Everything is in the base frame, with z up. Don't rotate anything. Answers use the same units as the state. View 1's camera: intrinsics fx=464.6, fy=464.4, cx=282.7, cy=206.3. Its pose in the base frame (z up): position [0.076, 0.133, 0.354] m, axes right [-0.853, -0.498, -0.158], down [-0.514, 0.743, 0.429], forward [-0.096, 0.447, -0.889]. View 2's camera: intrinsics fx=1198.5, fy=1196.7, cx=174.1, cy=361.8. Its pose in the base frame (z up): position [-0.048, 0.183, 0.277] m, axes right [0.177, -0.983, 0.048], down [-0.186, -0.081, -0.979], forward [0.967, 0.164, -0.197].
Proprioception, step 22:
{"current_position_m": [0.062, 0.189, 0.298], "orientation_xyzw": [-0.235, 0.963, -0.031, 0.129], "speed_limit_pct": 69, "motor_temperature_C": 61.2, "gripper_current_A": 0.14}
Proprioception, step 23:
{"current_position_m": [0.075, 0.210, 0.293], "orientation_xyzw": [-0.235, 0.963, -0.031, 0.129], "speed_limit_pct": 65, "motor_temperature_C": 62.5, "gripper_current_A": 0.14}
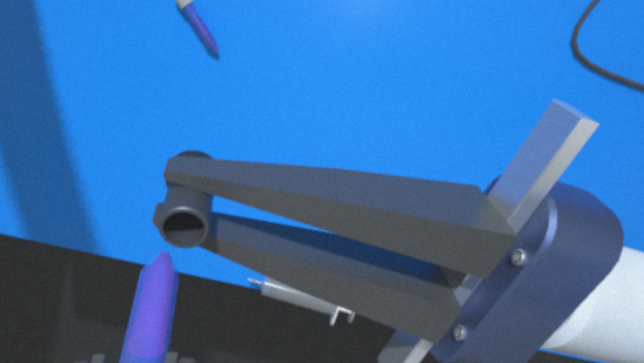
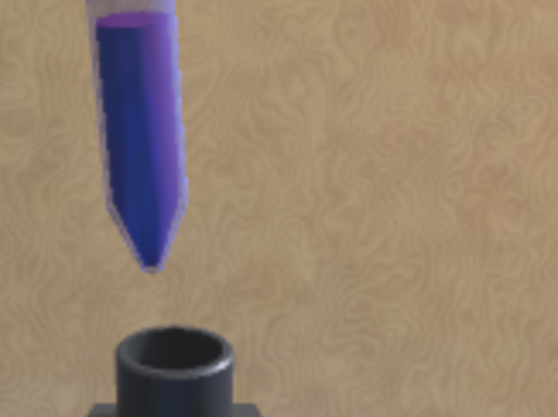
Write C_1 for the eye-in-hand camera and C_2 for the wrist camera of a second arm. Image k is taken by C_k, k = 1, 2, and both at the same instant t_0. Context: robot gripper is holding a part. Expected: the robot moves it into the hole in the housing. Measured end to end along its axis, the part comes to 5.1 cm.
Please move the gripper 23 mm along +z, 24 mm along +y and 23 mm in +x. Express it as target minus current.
[0.023, 0.024, 0.023]
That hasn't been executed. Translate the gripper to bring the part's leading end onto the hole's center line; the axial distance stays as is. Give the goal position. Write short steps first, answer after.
Now at [0.075, 0.210, 0.293]
Move by [-0.003, -0.003, -0.001]
x: 0.075 - 0.003 = 0.072
y: 0.210 - 0.003 = 0.207
z: 0.293 - 0.001 = 0.292
Final answer: [0.072, 0.207, 0.292]
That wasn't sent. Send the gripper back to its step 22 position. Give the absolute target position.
[0.062, 0.189, 0.298]
